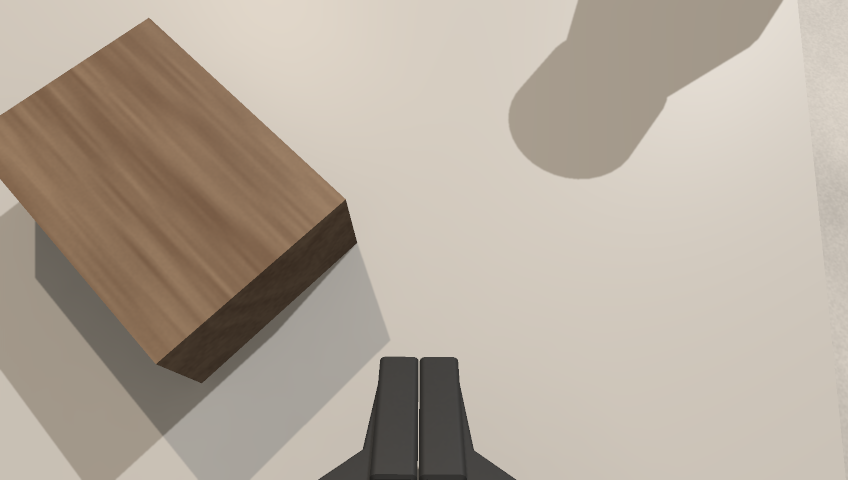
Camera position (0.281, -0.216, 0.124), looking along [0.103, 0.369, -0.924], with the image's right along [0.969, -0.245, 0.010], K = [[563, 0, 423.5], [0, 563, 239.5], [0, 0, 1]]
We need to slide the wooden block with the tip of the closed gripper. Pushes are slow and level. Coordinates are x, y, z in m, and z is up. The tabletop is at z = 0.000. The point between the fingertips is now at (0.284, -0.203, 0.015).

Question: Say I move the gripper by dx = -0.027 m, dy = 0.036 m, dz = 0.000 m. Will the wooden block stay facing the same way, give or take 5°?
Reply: Yes

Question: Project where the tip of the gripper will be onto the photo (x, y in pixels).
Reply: (252, 259)

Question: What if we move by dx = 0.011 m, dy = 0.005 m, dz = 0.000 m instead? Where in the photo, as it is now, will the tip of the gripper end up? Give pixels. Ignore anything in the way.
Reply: (466, 357)

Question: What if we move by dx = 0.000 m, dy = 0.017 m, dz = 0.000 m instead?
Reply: (398, 313)

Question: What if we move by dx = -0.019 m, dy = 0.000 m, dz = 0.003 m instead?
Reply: (315, 423)

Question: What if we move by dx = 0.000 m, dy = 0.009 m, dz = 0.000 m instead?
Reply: (407, 351)

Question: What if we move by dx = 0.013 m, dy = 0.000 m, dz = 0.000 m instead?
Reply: (482, 382)
